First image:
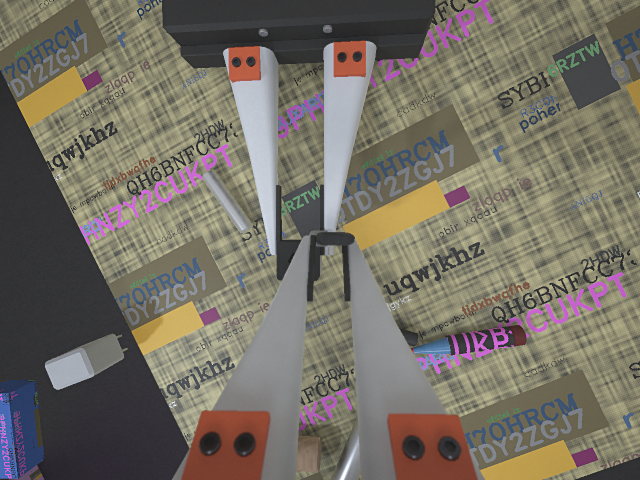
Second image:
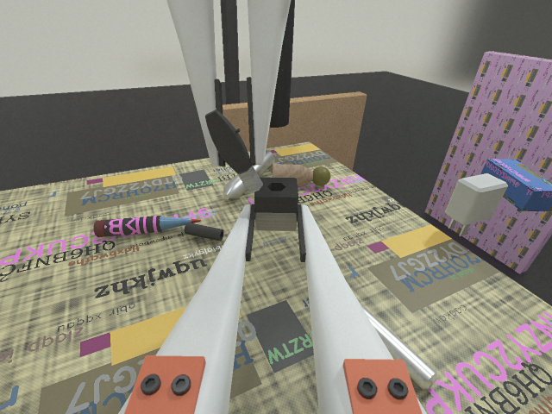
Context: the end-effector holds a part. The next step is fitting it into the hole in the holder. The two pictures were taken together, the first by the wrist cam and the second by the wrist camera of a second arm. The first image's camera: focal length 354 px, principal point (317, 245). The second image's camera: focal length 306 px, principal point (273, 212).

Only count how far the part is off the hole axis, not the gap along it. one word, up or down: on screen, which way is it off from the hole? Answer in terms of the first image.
up
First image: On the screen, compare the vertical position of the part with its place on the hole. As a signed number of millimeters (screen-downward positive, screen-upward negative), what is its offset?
-13.1 mm
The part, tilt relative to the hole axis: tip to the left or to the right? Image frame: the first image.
Left
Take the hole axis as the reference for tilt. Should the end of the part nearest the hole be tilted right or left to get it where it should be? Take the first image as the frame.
right
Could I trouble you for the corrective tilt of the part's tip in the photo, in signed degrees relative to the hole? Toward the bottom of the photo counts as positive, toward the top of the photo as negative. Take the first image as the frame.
-2.6°
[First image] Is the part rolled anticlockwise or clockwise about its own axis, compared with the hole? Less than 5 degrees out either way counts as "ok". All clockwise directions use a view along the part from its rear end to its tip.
ok
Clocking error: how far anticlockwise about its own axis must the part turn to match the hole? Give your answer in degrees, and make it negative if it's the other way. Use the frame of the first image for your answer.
+1.4
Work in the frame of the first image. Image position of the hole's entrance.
(297, 261)
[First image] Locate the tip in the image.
(314, 238)
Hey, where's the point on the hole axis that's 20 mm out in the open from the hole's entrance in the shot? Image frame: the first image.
(291, 265)
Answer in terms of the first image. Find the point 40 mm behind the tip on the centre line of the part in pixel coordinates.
(346, 239)
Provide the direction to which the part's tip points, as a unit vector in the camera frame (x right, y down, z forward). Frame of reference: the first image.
[-0.34, -0.03, 0.94]
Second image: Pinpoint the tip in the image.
(255, 187)
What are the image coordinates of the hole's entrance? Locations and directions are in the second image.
(276, 186)
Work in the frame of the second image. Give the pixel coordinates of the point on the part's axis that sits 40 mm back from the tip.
(213, 117)
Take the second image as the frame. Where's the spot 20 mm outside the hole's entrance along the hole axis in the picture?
(276, 153)
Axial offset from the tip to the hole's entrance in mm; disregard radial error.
6.7 mm
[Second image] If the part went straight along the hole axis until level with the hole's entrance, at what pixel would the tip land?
(255, 198)
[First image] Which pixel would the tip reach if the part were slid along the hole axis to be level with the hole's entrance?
(316, 237)
